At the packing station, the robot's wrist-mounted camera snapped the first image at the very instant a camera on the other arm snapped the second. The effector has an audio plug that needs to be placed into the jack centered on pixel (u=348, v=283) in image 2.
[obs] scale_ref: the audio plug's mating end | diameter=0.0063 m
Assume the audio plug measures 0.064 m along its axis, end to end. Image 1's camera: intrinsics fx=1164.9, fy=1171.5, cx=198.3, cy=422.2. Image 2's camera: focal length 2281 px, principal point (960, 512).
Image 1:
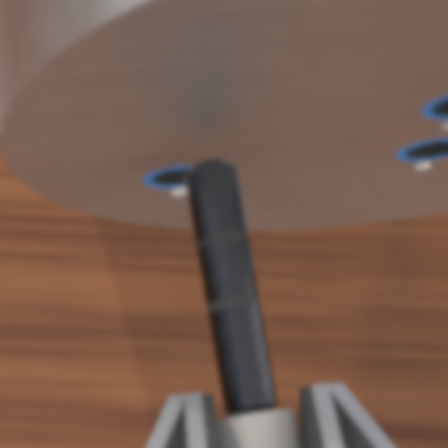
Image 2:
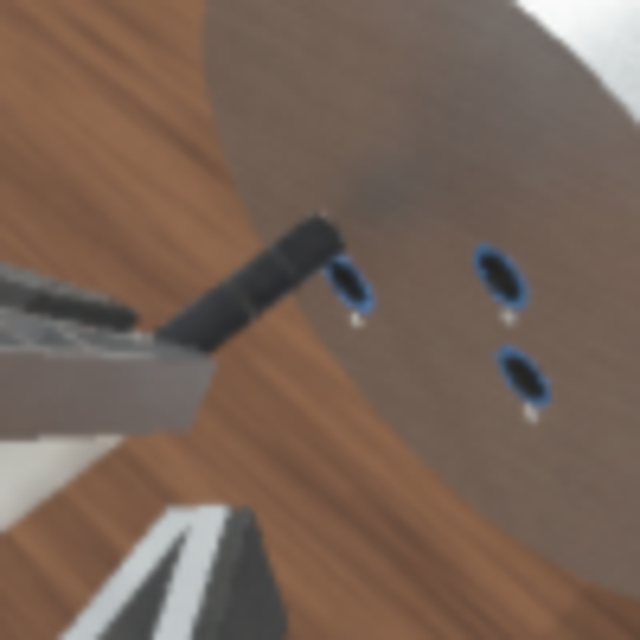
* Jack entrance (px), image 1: (178, 177)
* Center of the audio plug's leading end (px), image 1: (209, 164)
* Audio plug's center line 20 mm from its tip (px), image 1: (238, 331)
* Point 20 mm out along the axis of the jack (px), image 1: (196, 332)
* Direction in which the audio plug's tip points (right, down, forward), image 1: [-0.17, -0.98, 0.08]
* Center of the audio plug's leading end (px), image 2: (331, 231)
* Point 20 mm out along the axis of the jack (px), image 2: (231, 365)
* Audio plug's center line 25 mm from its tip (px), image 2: (185, 340)
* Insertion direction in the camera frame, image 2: [0.60, -0.58, 0.55]
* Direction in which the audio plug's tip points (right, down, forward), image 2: [0.55, -0.61, 0.57]
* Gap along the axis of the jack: 2 mm
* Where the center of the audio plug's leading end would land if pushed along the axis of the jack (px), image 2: (345, 221)
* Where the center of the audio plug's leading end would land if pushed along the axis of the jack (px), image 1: (206, 144)

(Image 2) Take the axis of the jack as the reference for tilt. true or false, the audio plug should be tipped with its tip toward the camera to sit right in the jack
true

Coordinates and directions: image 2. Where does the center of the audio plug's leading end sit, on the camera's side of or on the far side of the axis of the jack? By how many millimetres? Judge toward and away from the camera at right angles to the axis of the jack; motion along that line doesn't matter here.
10 mm to the camera's side

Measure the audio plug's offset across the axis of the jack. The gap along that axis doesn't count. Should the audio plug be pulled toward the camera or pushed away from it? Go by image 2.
pushed

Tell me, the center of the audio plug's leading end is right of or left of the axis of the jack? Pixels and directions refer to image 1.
Right

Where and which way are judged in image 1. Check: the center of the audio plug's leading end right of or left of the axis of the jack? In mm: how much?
4 mm right

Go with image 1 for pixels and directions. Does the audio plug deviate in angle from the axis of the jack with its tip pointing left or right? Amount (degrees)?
3 deg left

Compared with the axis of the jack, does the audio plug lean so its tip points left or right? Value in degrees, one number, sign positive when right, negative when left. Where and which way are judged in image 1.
-3
